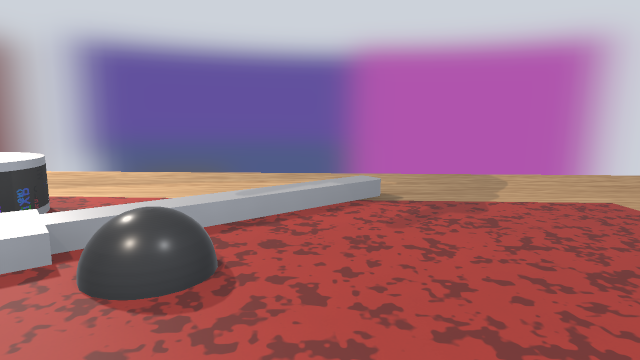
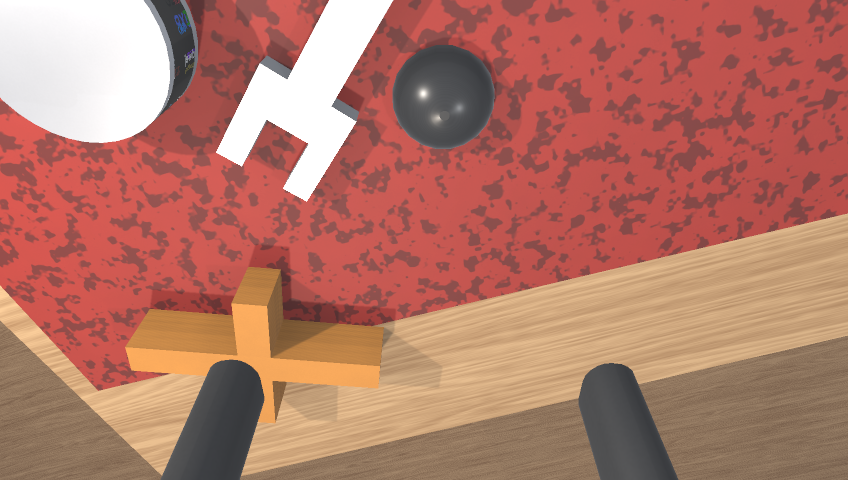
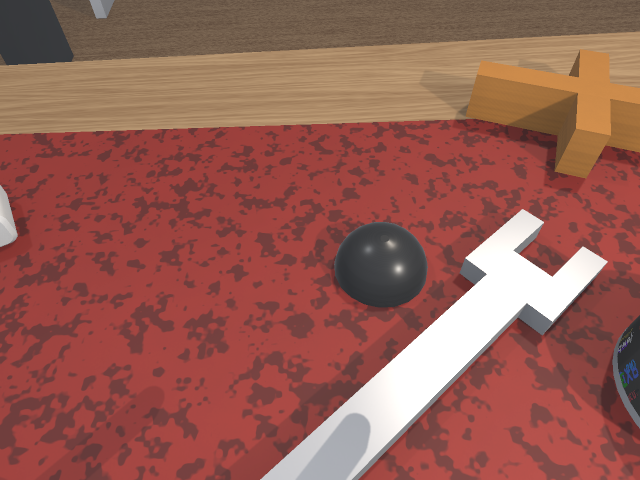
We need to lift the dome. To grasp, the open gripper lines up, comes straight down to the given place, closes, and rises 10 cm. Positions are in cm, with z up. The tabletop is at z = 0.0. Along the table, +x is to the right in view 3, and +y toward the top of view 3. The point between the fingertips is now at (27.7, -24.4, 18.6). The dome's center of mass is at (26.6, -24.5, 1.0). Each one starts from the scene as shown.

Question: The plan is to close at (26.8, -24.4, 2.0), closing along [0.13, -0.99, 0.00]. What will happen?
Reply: It slips out of the fingers as they lift.

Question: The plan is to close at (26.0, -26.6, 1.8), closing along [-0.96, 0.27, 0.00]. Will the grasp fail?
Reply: Yes

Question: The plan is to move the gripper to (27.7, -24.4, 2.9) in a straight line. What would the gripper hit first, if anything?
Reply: Nothing

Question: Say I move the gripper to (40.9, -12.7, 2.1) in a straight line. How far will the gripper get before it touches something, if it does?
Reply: About 22.2 cm

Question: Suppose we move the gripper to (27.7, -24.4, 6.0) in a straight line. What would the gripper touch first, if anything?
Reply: Nothing
